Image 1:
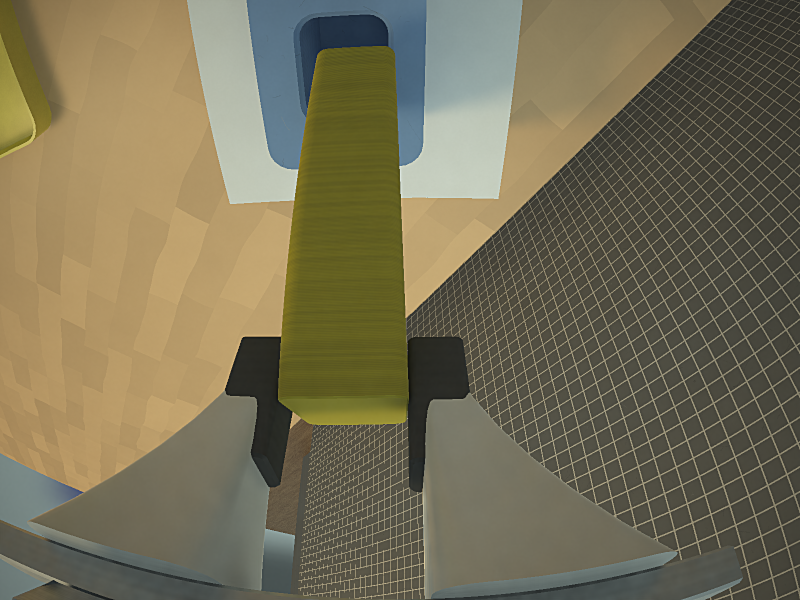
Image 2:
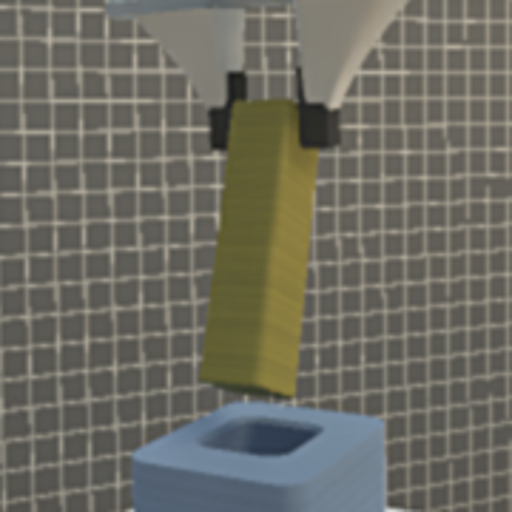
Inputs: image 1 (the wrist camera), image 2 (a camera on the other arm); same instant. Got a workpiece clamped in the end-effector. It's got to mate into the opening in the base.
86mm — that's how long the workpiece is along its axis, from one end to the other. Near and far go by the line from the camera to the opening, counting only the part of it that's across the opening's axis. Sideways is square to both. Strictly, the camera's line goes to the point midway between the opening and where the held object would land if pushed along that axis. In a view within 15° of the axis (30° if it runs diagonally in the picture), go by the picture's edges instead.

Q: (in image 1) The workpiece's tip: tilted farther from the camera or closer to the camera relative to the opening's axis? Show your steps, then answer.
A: Tip at (358, 87)
50 mm back along its center line: (352, 237)
If it were straight, that would be at (337, 170)
The difference has a component of 68.9 px farther from the camera
At about 4.33 px/mm, that's 68.9 / 4.33 = 15.9 mm
Its rear end leans asin(15.9 / 50) = 19° that way, so its tip points closer to the camera
Answer: Closer
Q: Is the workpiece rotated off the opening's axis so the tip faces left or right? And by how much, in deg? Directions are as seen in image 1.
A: 8 degrees left
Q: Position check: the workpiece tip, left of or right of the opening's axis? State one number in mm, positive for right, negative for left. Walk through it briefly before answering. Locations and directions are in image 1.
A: Tip at (358, 87), opening at (344, 69)
Gap along the axis ≈ 12.0 mm
Pushed straight in, it lands at (361, 75)
Its miss has a component of 18.1 px right
Scale that way ≈ 3.31 px/mm
Offset = 18.1 / 3.31 = 5.5 mm
Answer: 5.5
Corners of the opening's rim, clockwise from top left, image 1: (296, 19), (387, 14), (389, 118), (307, 122)
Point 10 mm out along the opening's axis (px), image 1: (340, 78)
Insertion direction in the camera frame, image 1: [-0.02, -0.71, 0.70]
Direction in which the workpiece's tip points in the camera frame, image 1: [-0.04, -0.91, 0.41]
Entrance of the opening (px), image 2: (260, 435)
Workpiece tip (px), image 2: (247, 390)
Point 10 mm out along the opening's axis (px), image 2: (259, 400)
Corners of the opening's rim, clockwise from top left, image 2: (192, 443), (244, 415), (325, 426), (278, 457)
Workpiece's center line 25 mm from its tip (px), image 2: (256, 306)
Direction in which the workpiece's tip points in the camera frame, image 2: [-0.15, 0.95, -0.26]
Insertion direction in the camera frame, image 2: [0.02, 1.00, 0.05]
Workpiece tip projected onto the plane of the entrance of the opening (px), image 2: (247, 430)
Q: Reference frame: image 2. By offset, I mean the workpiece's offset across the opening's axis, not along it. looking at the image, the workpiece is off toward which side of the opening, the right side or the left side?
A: the left side
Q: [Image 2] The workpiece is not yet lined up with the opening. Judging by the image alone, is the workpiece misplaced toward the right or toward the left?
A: Toward the left
